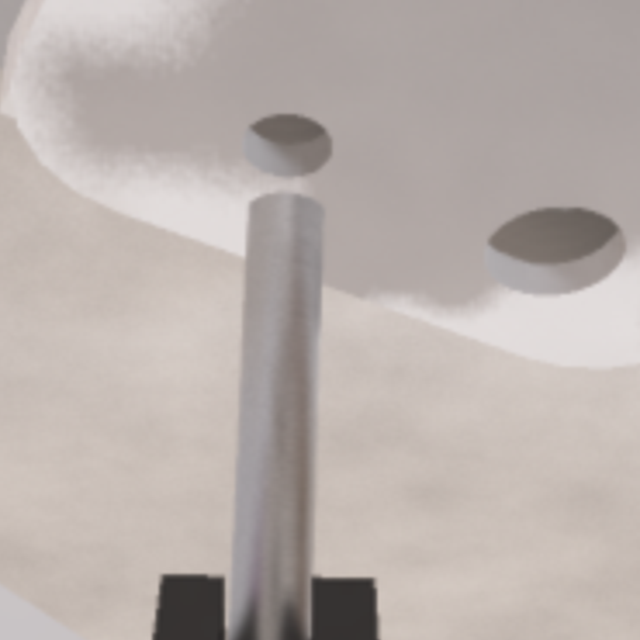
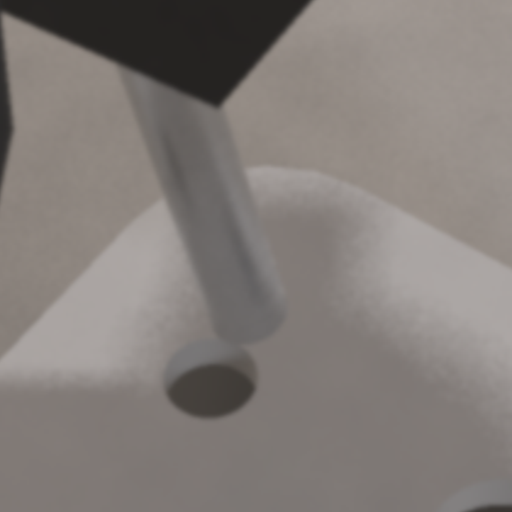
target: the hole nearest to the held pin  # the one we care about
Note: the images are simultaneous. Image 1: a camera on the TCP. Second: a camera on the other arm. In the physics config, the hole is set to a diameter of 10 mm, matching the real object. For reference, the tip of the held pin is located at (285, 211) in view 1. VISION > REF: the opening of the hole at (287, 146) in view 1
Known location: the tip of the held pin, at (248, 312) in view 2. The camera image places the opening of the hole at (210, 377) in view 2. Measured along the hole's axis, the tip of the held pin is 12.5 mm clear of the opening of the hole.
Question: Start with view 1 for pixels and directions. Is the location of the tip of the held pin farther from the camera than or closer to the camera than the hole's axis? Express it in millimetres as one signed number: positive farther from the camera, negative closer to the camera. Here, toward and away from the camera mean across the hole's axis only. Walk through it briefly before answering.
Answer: View 1: tip at (285, 211), hole at (287, 146)
View 2: tip at (248, 312), hole at (210, 377)
Let g be the gap along the axis, d the offset away from view 1's camera, and s the offset to the right in view 1
s ≈ 0.1 mm
In view 1 it looks 6.5 mm out along the axis: 0.74 g + 0.67 d = 6.5
In view 2 it looks 4.1 mm across the axis (right is positive): -0.98 d - 0.21 s = 4.1
Solving: g = 12.6 mm, d = -4.2 mm
Answer: -4.2
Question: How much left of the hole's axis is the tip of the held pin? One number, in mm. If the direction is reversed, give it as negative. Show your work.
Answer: Tip at (285, 211), hole at (287, 146)
Gap along the axis ≈ 12.5 mm
Pushed straight in, it lands at (288, 119)
Its miss has a component of 0.5 px right
Scale that way ≈ 9.22 px/mm
Offset = 0.5 / 9.22 = 0.1 mm
Answer: -0.1
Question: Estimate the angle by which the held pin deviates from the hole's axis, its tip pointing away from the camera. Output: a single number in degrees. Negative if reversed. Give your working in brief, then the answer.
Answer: If it were straight, the held pin would be seen about 50° from end-on
It's seen about 62° from end-on
Its tail end leans 62 - 50 = 12° farther from the camera, so its tip points closer to the camera
Answer: -12
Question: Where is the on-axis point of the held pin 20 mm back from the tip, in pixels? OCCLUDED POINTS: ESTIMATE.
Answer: (279, 393)
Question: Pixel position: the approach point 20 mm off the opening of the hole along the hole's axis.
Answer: (282, 295)
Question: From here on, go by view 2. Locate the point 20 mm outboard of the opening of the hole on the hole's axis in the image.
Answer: (205, 262)
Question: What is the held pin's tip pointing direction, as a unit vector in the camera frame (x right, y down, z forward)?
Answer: [0.16, 0.74, 0.66]
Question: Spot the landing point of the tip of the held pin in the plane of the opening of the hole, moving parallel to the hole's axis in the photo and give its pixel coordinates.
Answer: (250, 382)
